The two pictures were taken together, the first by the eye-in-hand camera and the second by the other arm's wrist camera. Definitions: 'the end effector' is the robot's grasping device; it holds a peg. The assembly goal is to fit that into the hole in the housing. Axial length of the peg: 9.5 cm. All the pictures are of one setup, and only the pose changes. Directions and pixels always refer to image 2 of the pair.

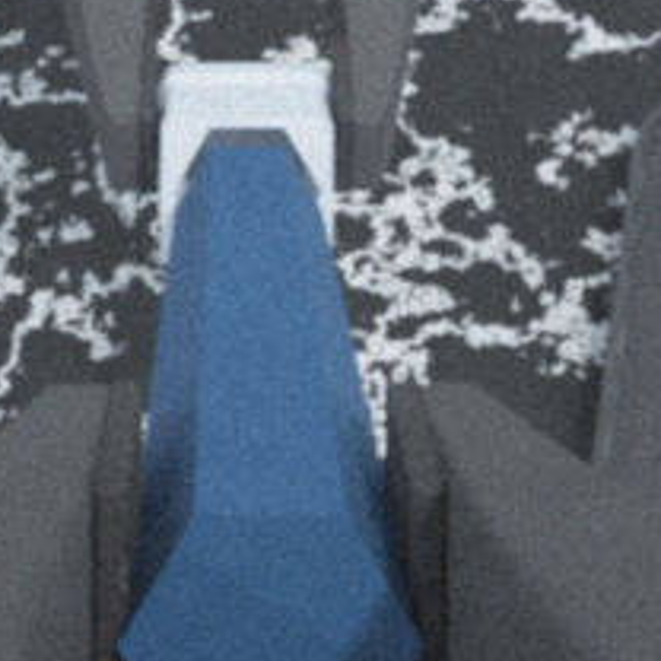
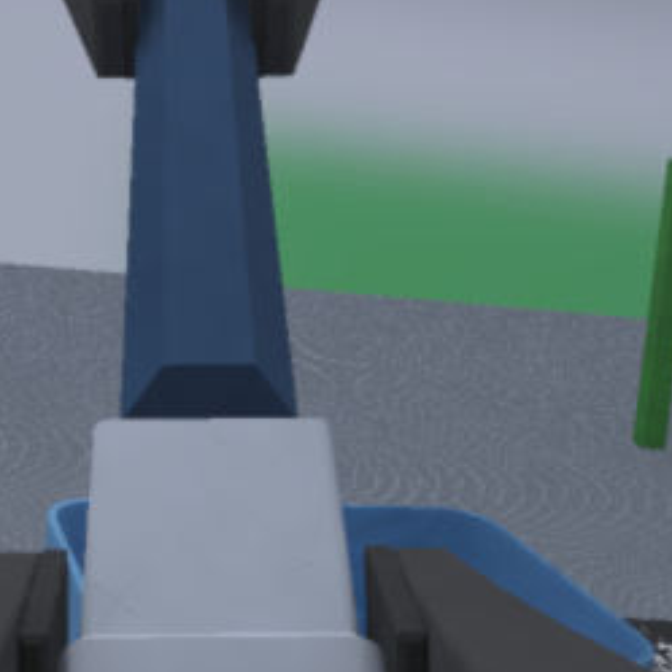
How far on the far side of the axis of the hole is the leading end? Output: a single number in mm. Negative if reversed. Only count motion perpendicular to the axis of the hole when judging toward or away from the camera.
0
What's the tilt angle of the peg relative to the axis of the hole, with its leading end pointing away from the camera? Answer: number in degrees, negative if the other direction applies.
0
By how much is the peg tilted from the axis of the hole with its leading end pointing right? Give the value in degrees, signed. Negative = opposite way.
0
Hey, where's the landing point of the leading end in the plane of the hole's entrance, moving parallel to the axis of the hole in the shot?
[211, 493]
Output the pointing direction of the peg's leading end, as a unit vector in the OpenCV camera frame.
[0.00, 0.49, -0.87]

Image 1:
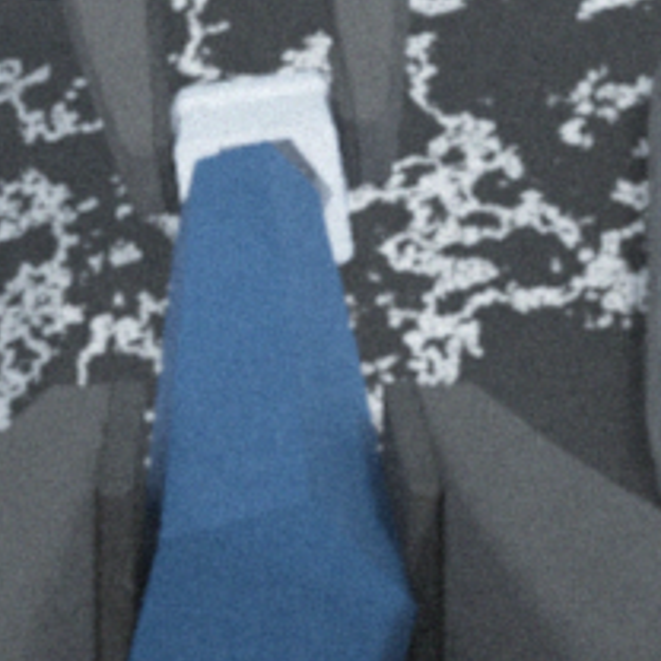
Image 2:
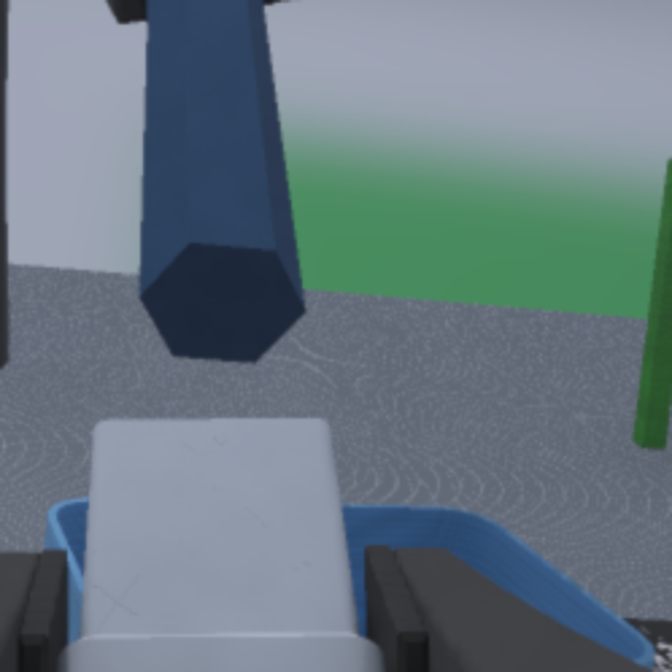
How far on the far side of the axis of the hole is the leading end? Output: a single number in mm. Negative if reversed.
-5
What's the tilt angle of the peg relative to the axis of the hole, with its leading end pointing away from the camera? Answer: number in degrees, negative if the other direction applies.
0
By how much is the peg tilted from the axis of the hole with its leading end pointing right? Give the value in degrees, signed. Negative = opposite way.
0
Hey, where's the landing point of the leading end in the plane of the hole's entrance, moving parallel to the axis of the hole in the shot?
[231, 456]
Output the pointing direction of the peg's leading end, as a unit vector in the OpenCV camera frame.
[0.00, 0.49, -0.87]

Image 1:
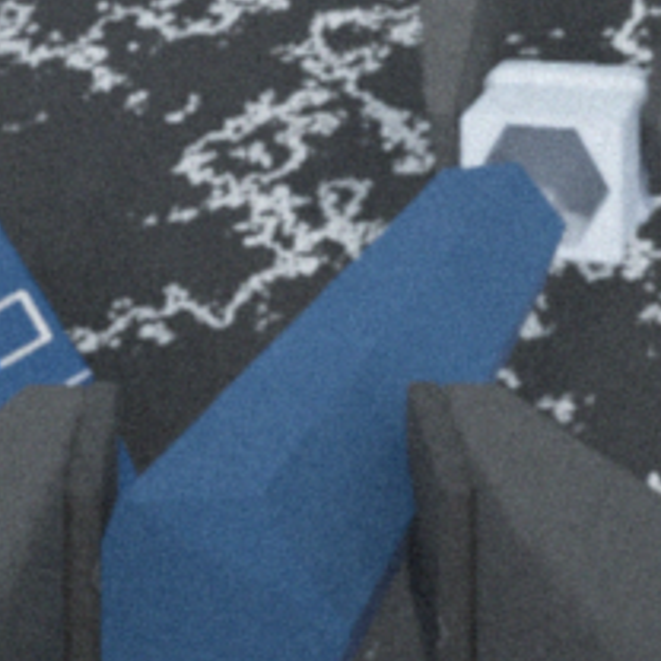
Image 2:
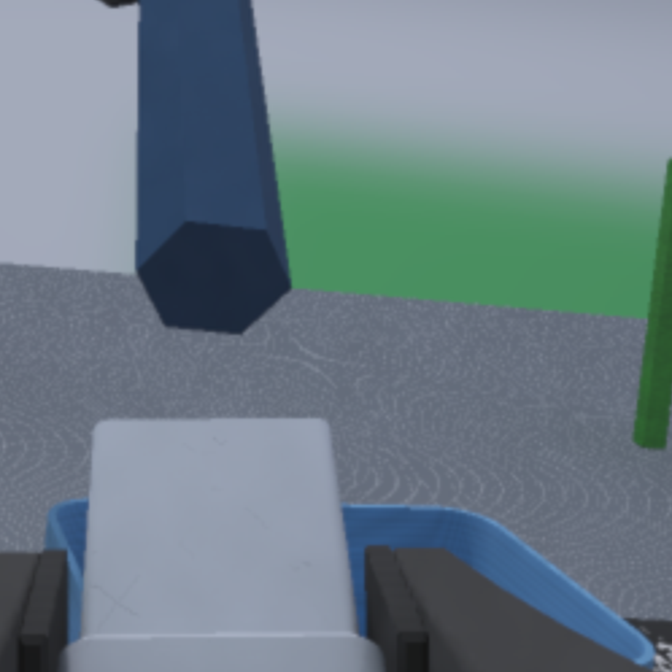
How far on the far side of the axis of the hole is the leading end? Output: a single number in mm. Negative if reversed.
-2
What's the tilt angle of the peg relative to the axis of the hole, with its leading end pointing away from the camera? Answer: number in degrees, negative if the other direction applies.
2
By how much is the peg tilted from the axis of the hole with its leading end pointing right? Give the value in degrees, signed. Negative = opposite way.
1
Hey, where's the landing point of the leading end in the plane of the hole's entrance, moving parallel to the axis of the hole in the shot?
[223, 479]
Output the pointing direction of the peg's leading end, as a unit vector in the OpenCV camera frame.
[0.01, 0.52, -0.85]

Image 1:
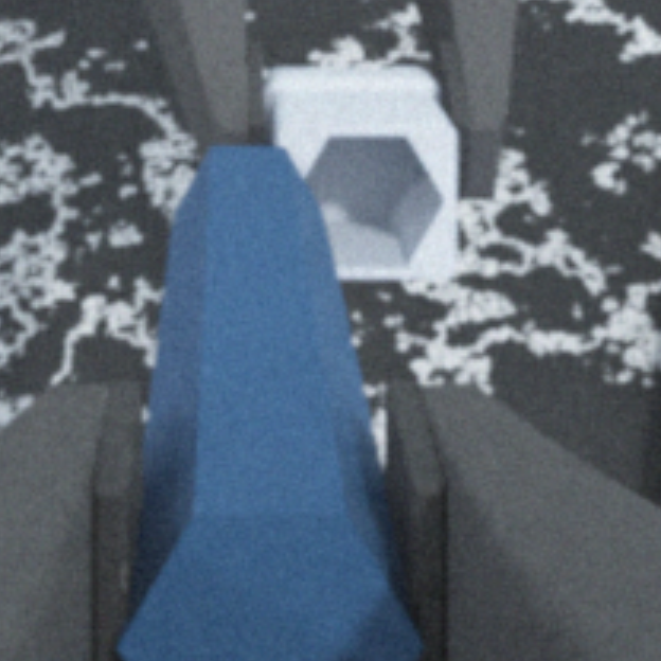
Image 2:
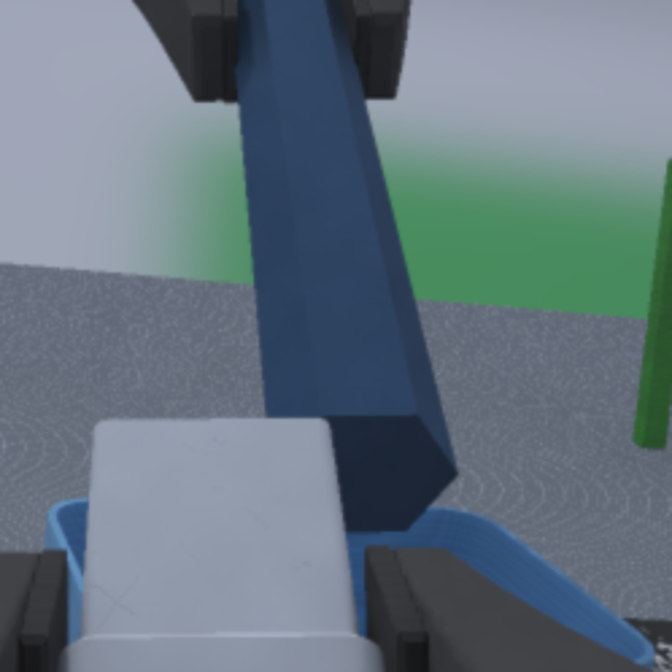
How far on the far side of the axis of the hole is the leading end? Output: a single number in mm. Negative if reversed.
2
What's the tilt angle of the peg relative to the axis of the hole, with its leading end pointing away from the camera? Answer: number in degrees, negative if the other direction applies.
0
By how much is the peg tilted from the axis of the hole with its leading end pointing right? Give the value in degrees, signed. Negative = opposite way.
0
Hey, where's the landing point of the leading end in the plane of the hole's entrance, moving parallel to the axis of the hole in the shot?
[368, 495]
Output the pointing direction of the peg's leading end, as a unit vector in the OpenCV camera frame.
[0.00, 0.49, -0.87]

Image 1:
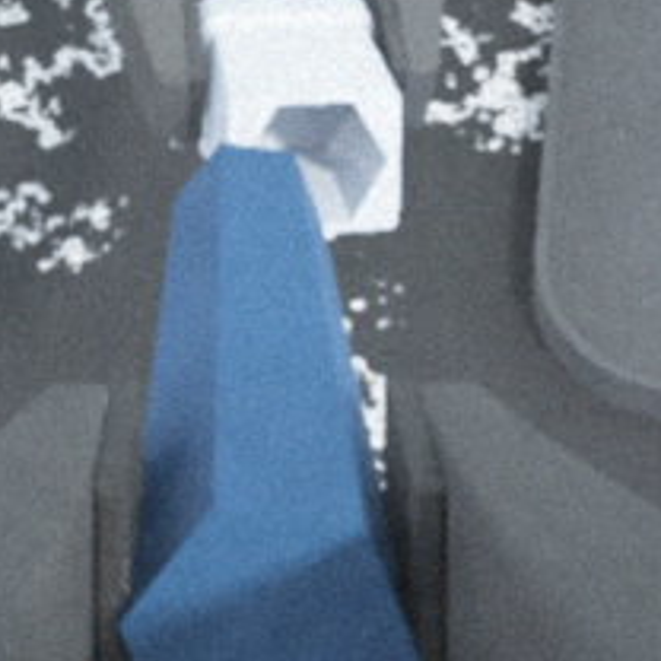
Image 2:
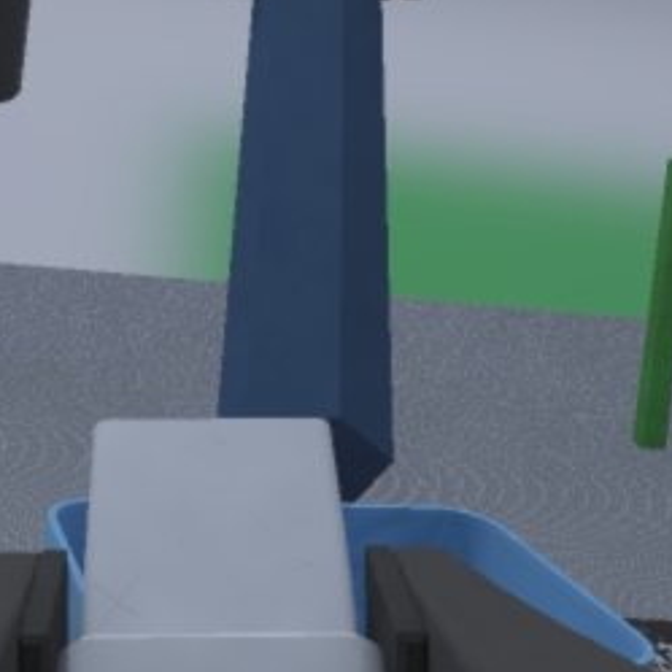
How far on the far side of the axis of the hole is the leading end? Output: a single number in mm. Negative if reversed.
3
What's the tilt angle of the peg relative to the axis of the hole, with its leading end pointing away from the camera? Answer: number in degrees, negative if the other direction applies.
13
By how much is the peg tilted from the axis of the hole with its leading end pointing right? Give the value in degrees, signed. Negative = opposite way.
-7
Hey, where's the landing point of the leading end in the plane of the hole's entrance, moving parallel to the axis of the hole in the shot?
[307, 511]
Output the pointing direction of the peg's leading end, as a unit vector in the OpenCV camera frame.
[-0.10, 0.68, -0.73]

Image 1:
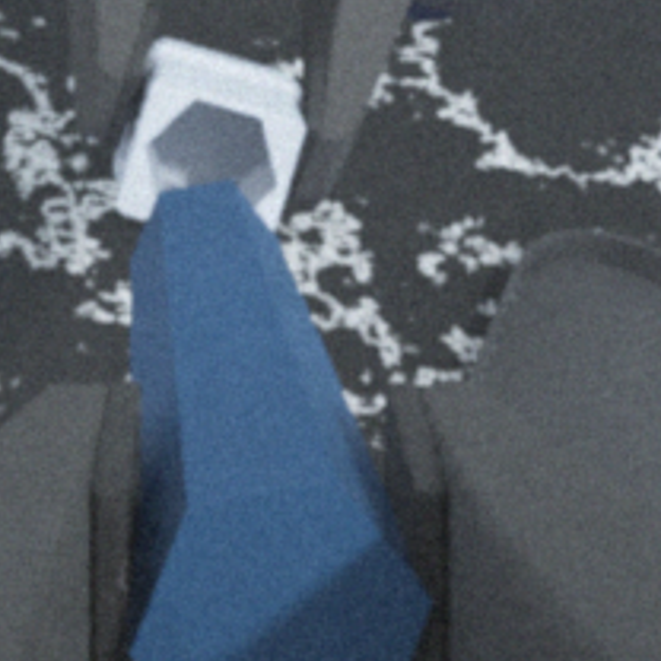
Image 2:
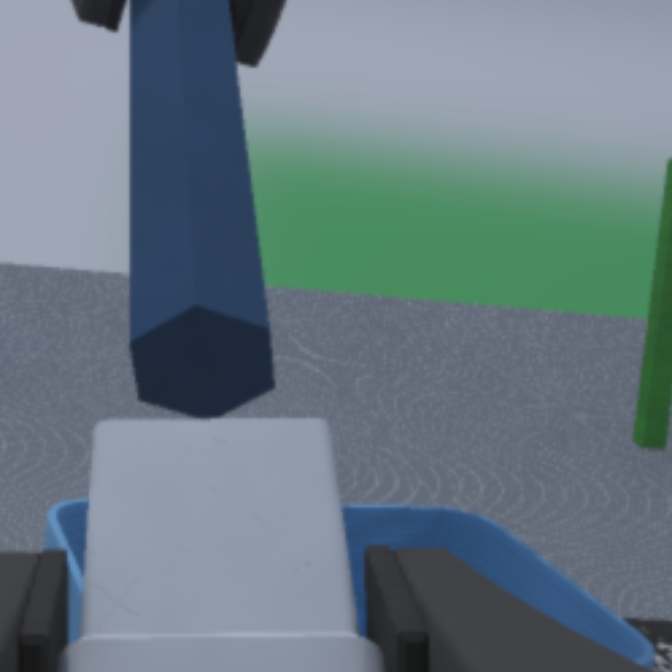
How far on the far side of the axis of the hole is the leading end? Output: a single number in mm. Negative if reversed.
5
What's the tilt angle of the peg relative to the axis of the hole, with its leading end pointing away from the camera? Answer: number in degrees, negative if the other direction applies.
2
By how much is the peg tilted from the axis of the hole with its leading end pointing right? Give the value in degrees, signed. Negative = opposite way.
1
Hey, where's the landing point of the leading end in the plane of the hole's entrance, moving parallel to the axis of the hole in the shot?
[208, 533]
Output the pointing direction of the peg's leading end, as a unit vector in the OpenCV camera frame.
[0.02, 0.53, -0.85]
